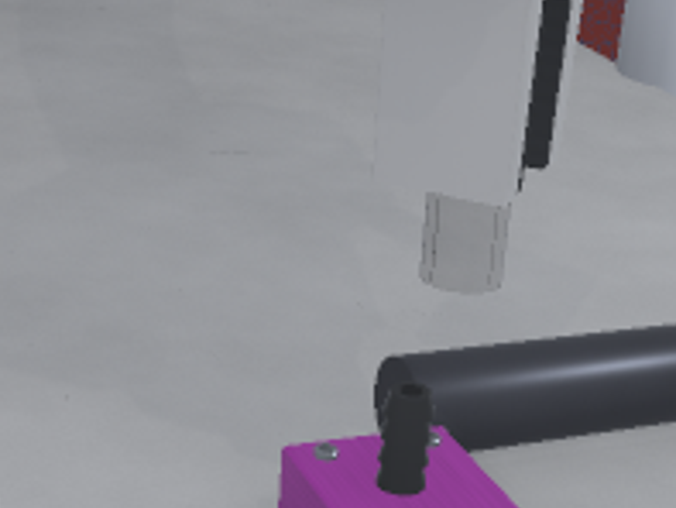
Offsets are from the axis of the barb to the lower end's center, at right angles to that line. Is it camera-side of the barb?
Yes.
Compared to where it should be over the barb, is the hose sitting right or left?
right
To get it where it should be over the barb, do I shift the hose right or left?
left
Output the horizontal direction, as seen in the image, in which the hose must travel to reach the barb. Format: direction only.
left
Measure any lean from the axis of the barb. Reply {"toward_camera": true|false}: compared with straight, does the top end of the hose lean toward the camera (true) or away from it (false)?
{"toward_camera": false}
